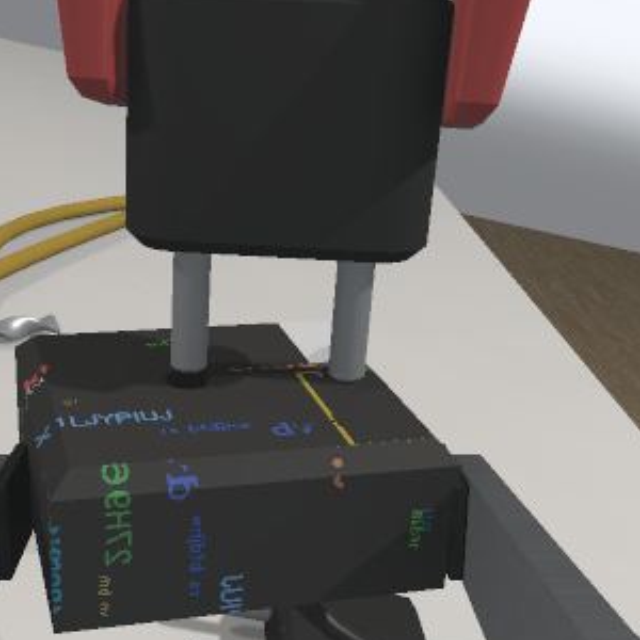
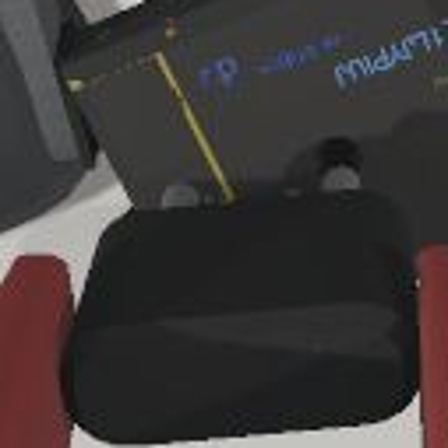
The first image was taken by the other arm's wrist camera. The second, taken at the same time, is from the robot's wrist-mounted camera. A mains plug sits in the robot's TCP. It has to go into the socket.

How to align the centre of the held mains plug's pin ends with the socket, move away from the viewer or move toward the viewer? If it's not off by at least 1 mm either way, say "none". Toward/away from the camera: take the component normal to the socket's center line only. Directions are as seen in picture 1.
none
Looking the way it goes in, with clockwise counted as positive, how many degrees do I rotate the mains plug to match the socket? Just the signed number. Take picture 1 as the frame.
-16.7
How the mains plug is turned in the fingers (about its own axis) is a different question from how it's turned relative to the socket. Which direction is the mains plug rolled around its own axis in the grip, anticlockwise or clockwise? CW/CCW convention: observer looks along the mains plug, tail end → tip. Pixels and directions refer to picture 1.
anticlockwise
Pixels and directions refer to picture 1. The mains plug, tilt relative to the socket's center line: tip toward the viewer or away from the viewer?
toward
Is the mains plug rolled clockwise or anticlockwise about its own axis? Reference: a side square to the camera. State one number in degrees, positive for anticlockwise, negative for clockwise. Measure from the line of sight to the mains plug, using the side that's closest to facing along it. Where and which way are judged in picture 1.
0.8
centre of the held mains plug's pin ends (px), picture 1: (267, 372)
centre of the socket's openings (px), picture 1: (264, 374)
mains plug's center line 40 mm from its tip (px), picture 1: (289, 21)
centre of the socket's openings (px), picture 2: (263, 188)
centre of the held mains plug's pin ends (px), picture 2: (261, 190)
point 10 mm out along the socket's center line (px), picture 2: (259, 222)
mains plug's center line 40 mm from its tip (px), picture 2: (241, 363)
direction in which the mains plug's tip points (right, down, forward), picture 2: [0.01, -0.50, 0.87]
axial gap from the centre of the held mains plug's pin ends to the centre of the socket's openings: 0.0003 m
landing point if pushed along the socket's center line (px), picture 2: (261, 189)
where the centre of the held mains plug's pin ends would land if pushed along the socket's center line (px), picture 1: (266, 374)
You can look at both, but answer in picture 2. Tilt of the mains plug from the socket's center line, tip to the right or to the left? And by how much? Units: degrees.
left, 0.3°
